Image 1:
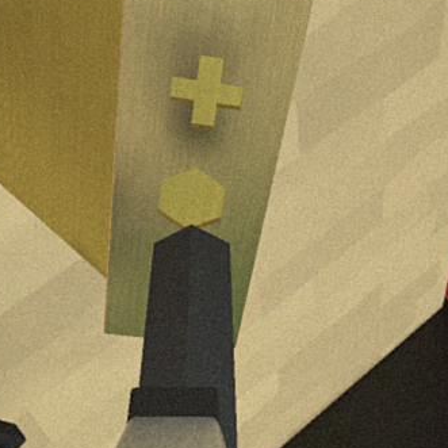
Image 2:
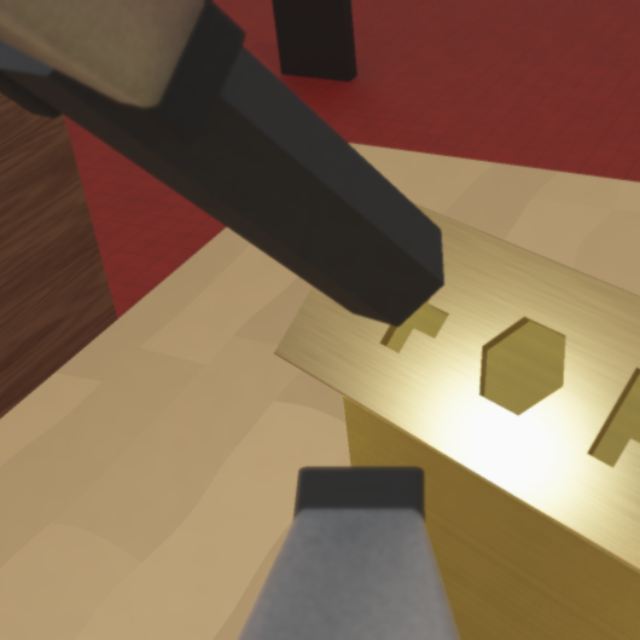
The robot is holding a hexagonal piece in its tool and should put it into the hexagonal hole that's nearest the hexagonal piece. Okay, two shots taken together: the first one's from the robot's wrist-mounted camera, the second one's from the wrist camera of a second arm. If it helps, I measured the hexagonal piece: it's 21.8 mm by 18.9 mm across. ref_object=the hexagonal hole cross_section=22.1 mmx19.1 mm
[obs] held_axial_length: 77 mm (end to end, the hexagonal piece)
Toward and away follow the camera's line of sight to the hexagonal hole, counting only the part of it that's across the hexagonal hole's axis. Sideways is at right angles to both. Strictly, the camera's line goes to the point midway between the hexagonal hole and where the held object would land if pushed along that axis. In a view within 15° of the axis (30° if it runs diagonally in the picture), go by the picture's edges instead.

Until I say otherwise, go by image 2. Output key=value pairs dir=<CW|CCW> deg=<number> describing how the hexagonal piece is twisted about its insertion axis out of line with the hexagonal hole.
dir=CCW deg=8
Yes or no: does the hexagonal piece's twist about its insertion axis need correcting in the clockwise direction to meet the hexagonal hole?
Yes
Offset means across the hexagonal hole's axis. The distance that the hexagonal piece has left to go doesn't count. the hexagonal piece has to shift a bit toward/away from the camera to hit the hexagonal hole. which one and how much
toward, 6 mm
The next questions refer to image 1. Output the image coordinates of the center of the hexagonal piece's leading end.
(192, 262)
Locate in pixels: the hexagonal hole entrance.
(191, 201)
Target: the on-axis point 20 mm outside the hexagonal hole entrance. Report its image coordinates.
(190, 236)
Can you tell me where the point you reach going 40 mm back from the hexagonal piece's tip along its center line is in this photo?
(188, 368)
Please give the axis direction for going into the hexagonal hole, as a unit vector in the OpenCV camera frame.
[0.00, -0.68, 0.73]
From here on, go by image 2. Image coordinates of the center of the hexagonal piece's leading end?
(396, 272)
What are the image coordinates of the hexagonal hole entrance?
(521, 365)
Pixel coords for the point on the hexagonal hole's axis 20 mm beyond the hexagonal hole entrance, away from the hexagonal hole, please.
(477, 330)
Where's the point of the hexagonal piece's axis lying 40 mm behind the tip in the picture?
(255, 159)
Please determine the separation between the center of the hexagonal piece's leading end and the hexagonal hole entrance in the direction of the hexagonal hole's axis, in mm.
42 mm
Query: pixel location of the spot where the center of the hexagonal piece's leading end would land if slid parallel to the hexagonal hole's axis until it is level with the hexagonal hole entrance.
(498, 354)
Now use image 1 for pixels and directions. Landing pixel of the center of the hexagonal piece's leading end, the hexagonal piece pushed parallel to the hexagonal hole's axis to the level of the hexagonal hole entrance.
(194, 182)
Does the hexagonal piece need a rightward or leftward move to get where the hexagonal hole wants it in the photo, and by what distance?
Leftward, 1 mm
